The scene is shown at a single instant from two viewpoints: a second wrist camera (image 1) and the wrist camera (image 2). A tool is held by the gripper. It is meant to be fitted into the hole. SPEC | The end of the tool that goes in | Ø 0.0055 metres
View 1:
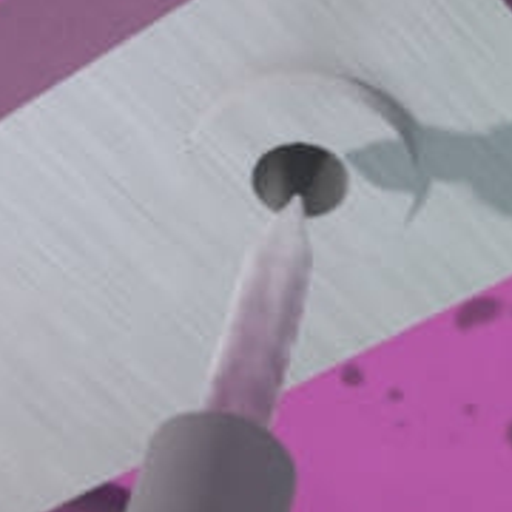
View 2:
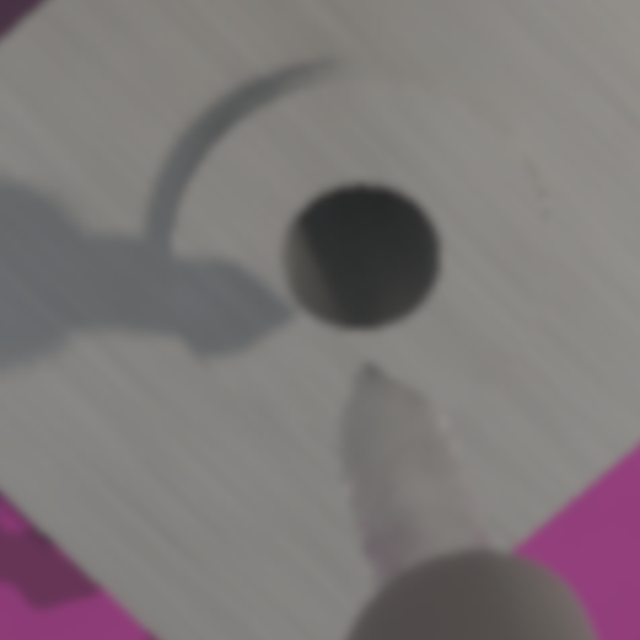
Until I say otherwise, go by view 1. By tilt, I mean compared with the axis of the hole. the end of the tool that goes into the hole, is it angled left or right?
right

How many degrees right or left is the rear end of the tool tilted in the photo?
7.4° left.

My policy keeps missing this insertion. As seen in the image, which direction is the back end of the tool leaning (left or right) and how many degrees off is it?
Left, 7.4 degrees

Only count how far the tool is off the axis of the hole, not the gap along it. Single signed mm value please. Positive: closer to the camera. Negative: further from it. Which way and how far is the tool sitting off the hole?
3

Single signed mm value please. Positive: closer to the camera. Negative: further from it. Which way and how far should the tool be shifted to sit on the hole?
-3
